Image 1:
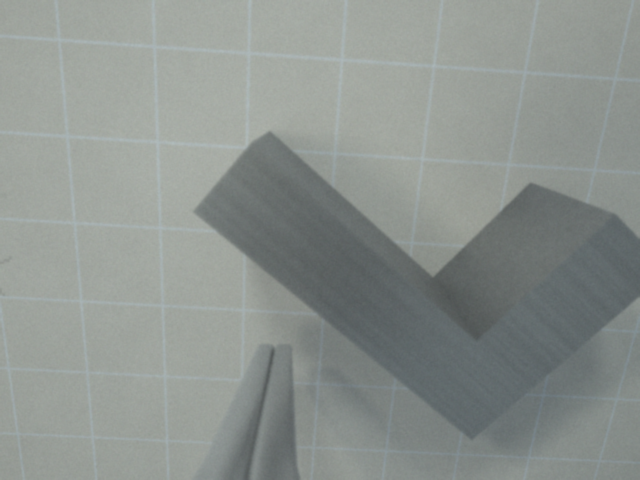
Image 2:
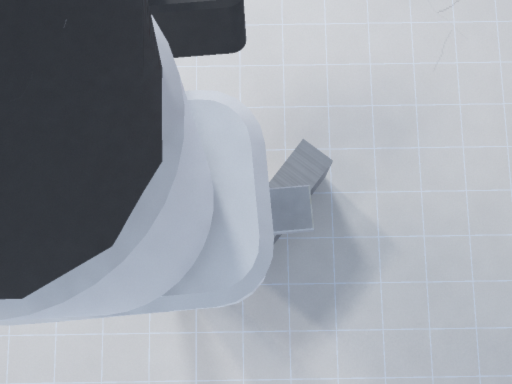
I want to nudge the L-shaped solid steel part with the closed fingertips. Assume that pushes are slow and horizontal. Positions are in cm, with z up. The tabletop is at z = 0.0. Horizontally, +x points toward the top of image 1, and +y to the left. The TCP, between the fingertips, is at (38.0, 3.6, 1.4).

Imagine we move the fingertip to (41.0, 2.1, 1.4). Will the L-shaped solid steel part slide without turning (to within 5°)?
No.

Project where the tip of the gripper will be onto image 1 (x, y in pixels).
(338, 236)

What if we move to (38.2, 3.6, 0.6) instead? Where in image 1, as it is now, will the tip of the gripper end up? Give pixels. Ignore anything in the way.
(277, 333)

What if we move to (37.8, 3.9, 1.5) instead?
(259, 366)
